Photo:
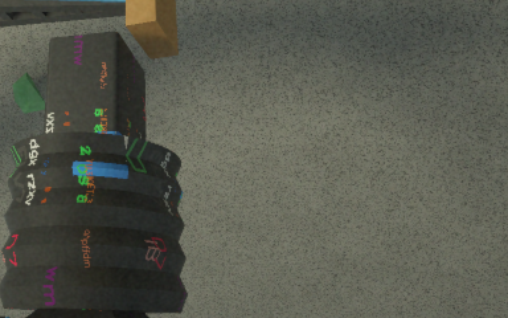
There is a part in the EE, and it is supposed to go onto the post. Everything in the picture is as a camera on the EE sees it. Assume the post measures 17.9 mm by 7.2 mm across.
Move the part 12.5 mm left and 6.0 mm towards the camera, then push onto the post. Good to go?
No. That move goes the wrong way. Swing the part's rear end 4 deg towards the camera, pivoting on its leading end. Turn it 5 deg counterclockwise, as seen from its rear end. Move the part 12.5 mm right and 6.0 mm towards the camera. Then push it straight on.
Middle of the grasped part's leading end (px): (100, 56)
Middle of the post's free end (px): (153, 41)
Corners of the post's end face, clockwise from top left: (125, 25), (156, 20), (178, 55), (150, 59)
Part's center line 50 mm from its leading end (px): (95, 294)
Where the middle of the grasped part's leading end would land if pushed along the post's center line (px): (100, 52)
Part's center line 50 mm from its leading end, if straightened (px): (93, 293)
